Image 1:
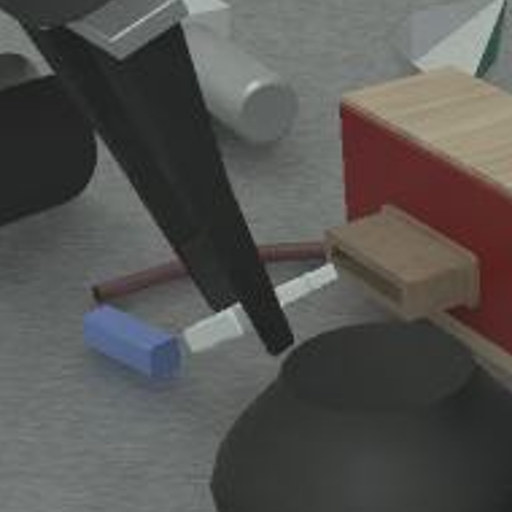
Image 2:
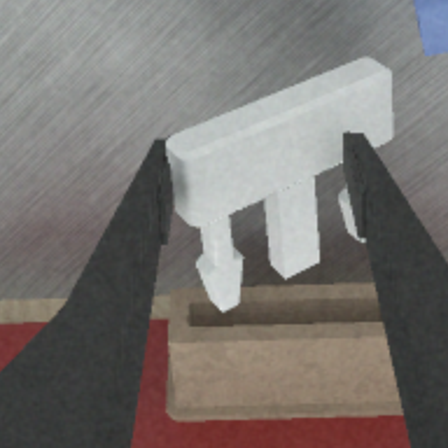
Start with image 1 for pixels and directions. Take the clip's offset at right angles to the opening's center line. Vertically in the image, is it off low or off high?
High
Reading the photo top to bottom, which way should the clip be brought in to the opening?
Toward the bottom
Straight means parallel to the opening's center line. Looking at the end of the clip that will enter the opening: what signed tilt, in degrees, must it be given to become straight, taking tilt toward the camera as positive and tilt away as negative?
-2°
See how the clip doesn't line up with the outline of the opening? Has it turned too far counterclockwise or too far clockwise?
counterclockwise
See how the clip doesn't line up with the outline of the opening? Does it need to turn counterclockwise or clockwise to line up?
clockwise
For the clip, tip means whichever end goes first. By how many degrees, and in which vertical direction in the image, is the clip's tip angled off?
9° up
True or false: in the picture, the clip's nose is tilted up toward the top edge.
True
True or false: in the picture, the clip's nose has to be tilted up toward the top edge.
False
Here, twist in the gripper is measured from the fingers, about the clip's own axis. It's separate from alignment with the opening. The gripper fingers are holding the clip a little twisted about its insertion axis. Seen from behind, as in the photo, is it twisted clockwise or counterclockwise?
Counterclockwise
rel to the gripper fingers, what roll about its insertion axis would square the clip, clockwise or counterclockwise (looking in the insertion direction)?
clockwise
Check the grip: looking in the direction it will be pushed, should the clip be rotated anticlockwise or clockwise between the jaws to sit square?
It should be rotated clockwise between the jaws.
